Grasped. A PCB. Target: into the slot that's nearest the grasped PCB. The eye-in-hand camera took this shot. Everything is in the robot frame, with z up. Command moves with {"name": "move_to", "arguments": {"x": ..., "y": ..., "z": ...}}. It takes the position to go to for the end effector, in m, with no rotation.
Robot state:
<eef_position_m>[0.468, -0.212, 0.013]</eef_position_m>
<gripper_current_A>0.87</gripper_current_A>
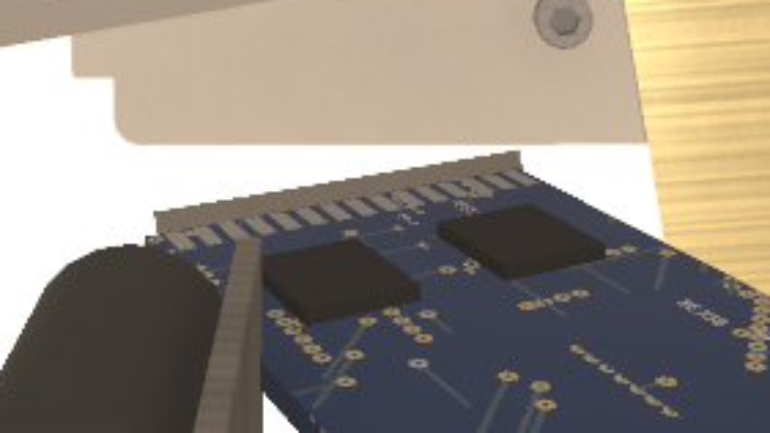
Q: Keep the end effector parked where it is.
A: {"name": "move_to", "arguments": {"x": 0.468, "y": -0.212, "z": 0.013}}
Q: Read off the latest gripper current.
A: 0.87 A
